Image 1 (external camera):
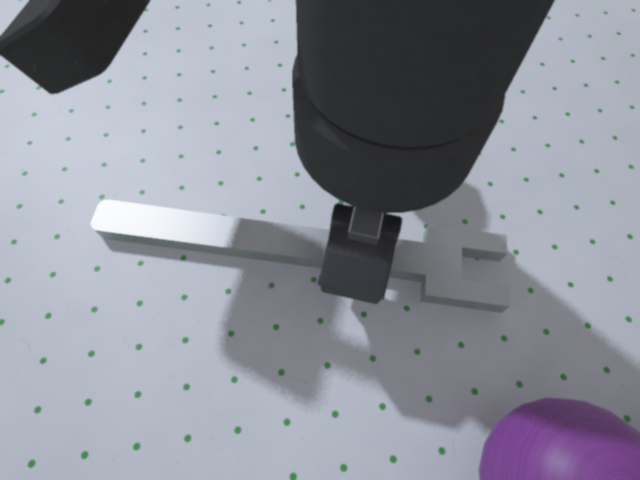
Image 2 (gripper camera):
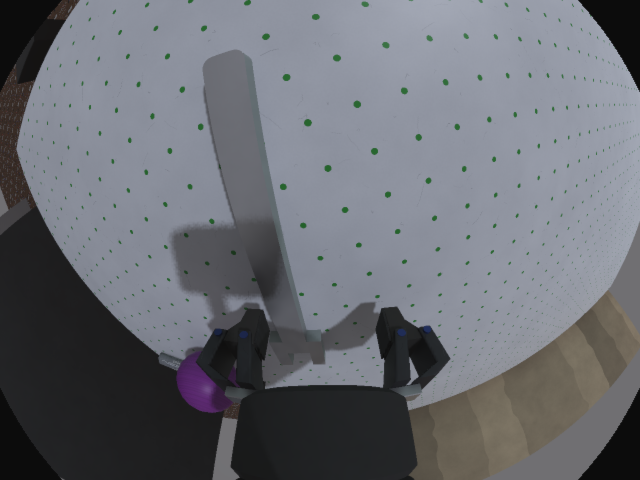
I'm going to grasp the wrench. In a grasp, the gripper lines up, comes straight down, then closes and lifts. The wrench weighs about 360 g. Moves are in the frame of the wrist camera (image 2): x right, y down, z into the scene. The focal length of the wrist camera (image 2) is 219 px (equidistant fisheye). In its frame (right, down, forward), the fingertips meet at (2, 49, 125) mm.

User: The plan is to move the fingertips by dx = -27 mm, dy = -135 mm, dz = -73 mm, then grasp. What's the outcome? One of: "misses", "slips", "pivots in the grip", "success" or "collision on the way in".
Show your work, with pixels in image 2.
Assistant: Open fingertips: (182, 41) and (342, 14)
Their height above the table: 5 mm
Way in: clear.
Between the pads: nothing. They close 3 mm to the side of it.
Answer: misses
